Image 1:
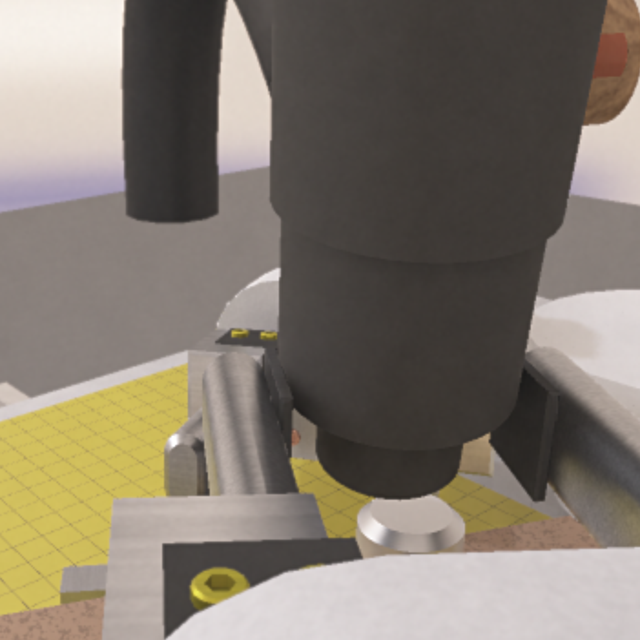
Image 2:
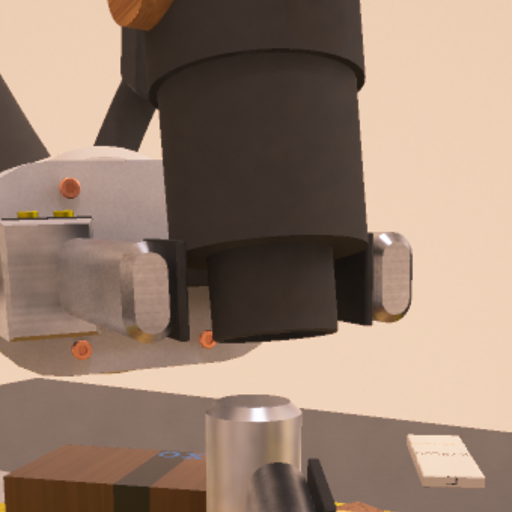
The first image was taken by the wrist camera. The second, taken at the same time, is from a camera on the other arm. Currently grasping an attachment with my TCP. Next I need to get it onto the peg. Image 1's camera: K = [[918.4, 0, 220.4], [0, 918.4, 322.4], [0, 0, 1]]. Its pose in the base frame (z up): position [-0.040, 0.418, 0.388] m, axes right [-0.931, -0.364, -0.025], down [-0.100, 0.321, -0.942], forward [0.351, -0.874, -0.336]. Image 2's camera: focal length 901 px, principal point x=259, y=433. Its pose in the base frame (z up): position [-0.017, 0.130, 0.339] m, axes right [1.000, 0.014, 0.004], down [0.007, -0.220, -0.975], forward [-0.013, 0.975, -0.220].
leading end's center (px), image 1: x=387, y=452
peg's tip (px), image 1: x=411, y=511
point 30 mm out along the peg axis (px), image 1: x=420, y=337
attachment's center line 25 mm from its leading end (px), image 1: x=401, y=315
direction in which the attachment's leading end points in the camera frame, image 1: [0.01, 0.86, 0.52]
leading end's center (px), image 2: x=275, y=337
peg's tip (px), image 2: x=253, y=400
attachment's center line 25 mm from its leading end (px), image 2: x=264, y=195
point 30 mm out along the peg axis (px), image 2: x=254, y=227
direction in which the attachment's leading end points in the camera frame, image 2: [0.08, 1.00, 0.04]
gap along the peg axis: 11.1 mm
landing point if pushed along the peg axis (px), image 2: x=275, y=398
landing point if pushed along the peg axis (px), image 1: x=384, y=514

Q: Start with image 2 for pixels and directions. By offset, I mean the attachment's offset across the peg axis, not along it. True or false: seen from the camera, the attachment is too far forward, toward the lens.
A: False

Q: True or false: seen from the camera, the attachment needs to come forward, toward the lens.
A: True

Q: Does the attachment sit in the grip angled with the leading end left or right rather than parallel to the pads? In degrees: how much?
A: 2° left

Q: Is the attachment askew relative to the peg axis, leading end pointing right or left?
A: right

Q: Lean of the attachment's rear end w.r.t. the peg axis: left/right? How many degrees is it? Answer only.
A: 5° left

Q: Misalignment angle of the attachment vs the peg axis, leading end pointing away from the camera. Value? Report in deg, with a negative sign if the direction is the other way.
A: -11

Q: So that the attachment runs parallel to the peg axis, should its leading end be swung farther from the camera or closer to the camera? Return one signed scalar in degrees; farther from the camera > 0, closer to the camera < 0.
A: +11

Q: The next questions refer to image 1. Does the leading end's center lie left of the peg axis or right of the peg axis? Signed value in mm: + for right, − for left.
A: -4.2

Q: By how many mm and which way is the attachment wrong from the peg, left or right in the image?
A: 4.2 mm left

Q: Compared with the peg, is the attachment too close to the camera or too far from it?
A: Too close

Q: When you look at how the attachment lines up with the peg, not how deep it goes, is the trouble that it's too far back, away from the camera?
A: No
